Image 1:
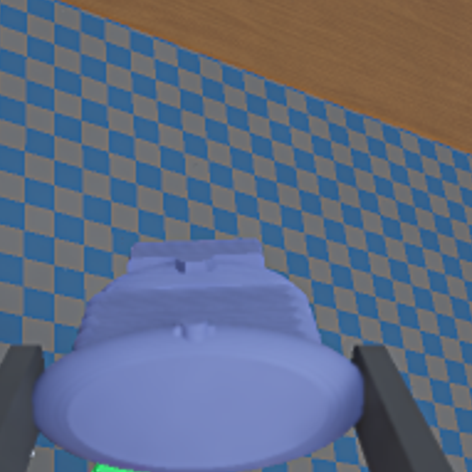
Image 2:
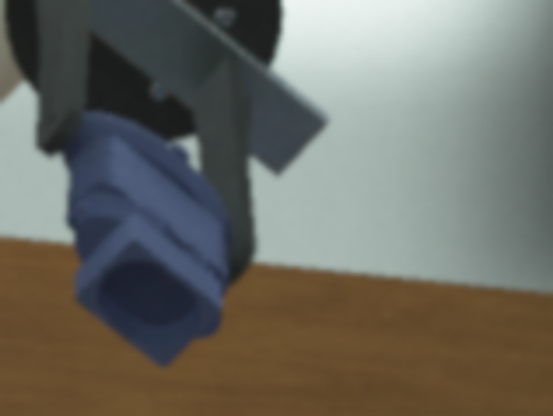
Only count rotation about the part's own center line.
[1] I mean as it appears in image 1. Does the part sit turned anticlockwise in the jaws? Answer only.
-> Yes
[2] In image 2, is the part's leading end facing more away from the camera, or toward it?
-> Toward
